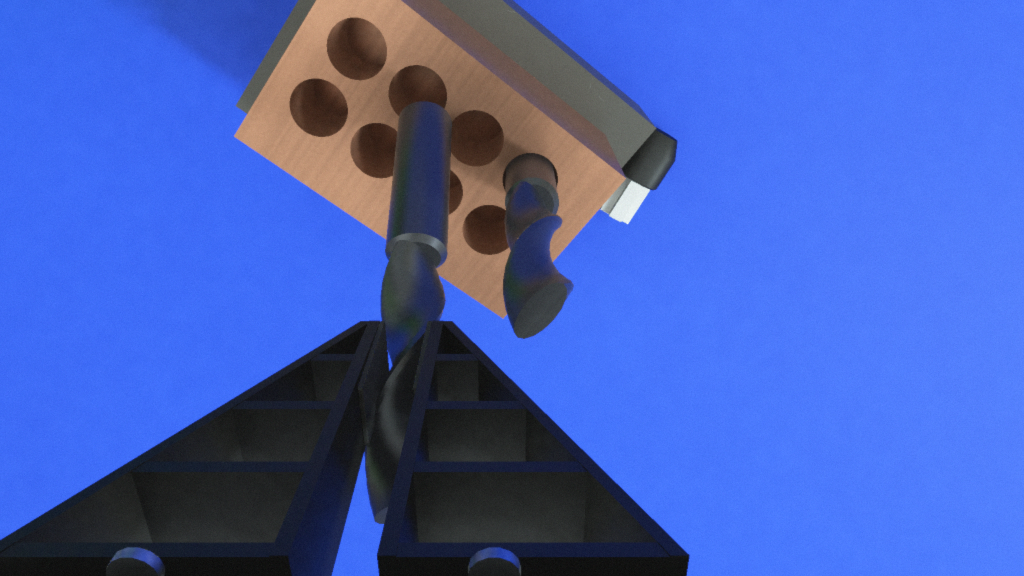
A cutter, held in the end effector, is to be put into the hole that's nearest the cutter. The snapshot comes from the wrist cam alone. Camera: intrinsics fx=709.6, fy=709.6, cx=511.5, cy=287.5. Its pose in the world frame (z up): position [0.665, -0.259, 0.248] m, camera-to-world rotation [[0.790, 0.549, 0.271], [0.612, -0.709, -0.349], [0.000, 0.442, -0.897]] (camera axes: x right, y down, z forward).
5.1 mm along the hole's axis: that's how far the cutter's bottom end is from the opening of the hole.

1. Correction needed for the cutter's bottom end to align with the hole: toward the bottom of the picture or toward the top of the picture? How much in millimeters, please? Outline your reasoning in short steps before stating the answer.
Leading end at (425, 119), hole at (417, 95)
Gap along the axis ≈ 5.1 mm
Pushed straight in, it lands at (427, 114)
Its miss has a component of 19.1 px toward the bottom of the picture
Scale that way ≈ 4.25 px/mm
Offset = 19.1 / 4.25 = 4.5 mm
So: 4.5 mm up

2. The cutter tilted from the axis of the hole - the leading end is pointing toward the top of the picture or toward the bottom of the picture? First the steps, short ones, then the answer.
Leading end at (425, 119)
50 mm back along its center line: (413, 291)
If it were straight, that would be at (393, 186)
The difference has a component of 116.8 px toward the bottom of the picture
At about 5.14 px/mm, that's 116.8 / 5.14 = 22.7 mm
Its rear end leans asin(22.7 / 50) = 27° that way, so its leading end points toward the top of the picture
So: Up

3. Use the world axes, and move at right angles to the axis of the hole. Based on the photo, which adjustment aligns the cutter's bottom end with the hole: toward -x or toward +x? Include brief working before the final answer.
Move to the right ≈ -2.1 mm, along [0.79, 0.61, 0.00]
Move toward the bottom of the picture ≈ -4.5 mm, along [0.61, -0.79, 0.00]
x: -2.1 × 0.79 + -4.5 × 0.61 = -4.4 mm
So: -x

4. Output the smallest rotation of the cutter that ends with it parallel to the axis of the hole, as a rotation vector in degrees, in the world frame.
[-20, -18, 0]

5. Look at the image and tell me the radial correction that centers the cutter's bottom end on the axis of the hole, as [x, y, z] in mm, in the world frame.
[-4.4, 2.2, 0.0]

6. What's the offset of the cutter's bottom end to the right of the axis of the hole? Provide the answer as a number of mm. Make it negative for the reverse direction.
2.1

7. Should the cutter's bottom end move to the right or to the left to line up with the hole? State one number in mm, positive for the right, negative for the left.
-2.1

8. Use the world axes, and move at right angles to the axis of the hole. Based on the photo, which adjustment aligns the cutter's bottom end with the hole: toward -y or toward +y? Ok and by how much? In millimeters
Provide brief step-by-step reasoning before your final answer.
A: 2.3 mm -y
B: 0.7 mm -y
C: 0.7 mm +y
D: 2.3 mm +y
Move to the right ≈ -2.1 mm, along [0.79, 0.61, 0.00]
Move toward the bottom of the picture ≈ -4.5 mm, along [0.61, -0.79, 0.00]
y: -2.1 × 0.61 + -4.5 × -0.79 = 2.3 mm
So: D

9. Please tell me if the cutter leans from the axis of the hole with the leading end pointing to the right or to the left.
Left

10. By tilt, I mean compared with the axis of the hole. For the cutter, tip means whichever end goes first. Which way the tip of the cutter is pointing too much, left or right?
It points too much to the left.

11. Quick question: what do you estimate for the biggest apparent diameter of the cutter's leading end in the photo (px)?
43

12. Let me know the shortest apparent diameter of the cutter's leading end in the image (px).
33

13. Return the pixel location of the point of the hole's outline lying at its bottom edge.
(419, 124)

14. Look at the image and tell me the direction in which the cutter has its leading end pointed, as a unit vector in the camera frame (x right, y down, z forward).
[-0.03, -0.80, 0.60]

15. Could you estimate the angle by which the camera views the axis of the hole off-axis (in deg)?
13

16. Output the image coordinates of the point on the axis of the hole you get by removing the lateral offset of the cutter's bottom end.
(415, 99)

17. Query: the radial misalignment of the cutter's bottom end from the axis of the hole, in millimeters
5.0
